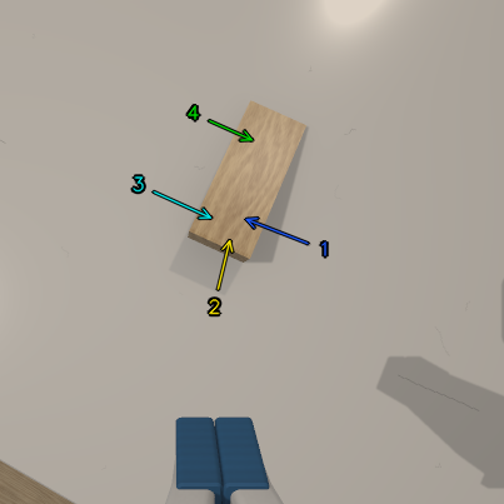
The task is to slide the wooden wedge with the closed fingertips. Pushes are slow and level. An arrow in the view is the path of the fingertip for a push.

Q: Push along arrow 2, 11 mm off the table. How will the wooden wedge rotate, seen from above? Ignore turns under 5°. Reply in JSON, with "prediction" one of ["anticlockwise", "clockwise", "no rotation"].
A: {"prediction": "no rotation"}

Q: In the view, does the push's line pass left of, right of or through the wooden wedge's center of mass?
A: Through it

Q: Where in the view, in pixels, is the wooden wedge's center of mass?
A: [240, 196]

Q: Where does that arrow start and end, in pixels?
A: From [218, 289] to [229, 240]
